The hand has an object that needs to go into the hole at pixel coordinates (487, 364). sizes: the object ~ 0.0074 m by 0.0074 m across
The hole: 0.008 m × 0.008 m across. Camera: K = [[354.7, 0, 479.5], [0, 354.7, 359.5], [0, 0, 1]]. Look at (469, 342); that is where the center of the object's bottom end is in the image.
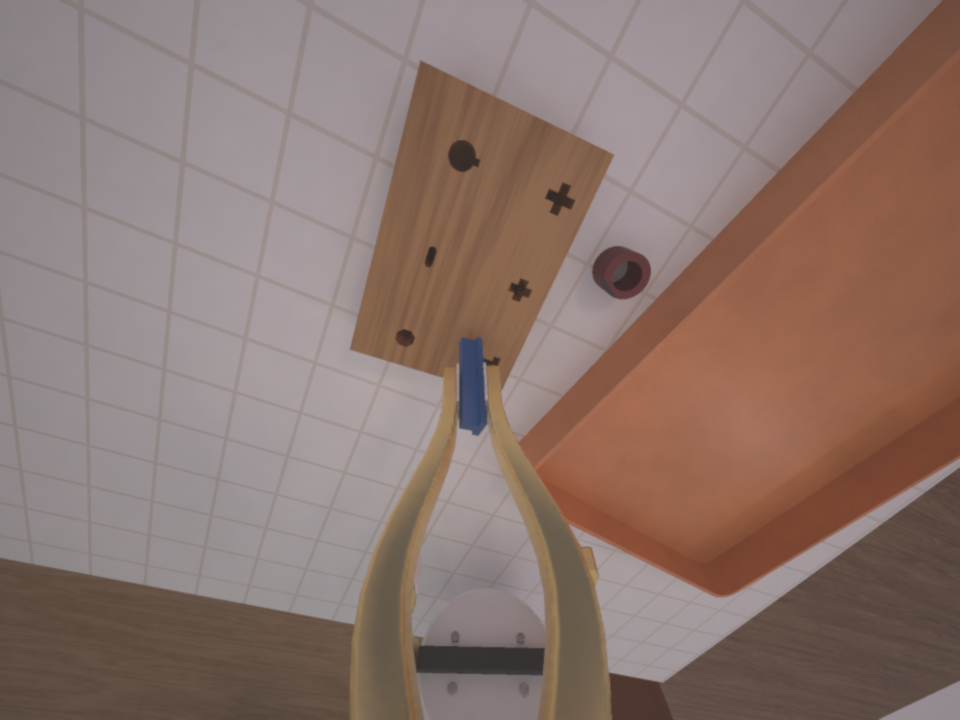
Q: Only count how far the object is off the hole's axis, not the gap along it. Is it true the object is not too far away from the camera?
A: Yes
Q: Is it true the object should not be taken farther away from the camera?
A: No
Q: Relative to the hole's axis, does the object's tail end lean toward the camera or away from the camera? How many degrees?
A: away, 20 degrees
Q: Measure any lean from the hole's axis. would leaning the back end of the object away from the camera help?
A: no
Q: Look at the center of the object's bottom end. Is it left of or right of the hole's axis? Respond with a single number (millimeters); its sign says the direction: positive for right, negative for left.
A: -6
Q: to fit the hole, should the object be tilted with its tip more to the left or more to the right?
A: left
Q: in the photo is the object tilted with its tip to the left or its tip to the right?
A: right
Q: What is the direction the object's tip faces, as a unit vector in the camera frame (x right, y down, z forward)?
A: [-0.04, -0.73, 0.68]
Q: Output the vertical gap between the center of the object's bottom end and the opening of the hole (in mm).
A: 2 mm
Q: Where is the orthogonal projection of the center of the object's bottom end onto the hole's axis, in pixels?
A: (487, 366)
